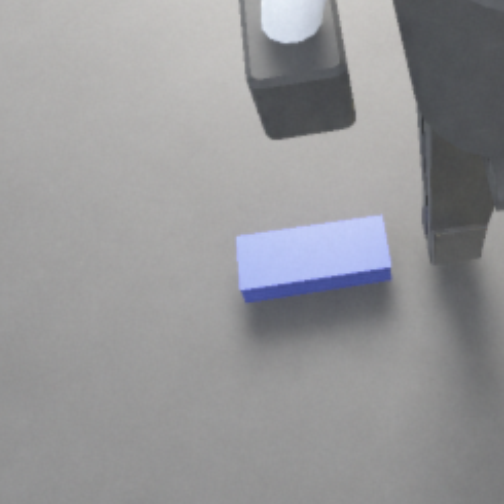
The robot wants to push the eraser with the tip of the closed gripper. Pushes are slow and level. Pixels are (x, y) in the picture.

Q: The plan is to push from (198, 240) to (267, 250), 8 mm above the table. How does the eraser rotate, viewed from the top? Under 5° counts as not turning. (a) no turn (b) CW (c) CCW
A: a
